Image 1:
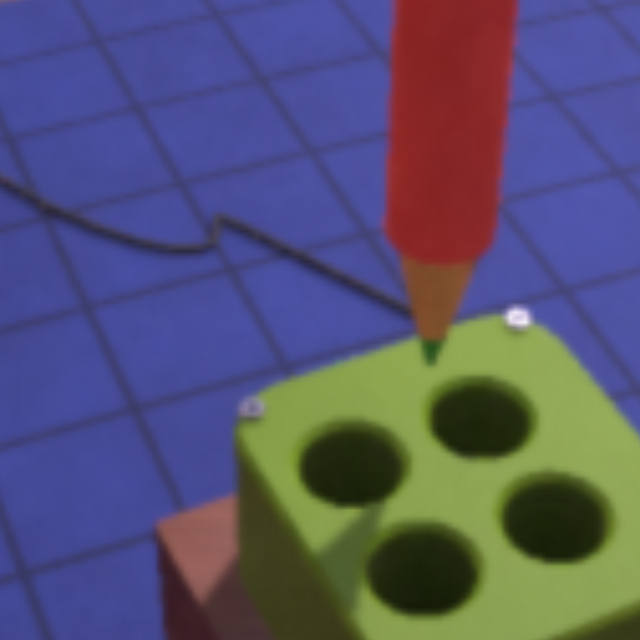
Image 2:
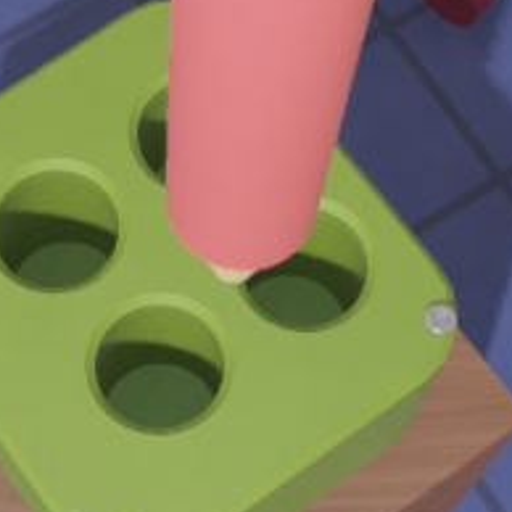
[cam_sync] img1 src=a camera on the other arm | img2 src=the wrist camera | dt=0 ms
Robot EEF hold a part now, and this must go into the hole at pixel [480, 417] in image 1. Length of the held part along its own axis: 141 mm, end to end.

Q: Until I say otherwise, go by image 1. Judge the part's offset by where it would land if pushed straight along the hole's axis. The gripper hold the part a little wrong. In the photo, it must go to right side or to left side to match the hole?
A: Right side

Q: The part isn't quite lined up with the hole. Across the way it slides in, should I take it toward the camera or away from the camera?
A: away

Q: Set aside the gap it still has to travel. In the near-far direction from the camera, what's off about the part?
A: It's too near the camera.
